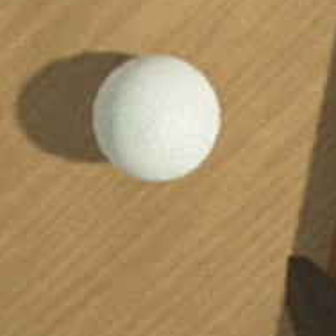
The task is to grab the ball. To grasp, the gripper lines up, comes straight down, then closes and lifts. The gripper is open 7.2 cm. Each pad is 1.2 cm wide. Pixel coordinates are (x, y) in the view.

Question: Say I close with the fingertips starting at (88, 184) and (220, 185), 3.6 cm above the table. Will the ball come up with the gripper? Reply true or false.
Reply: false
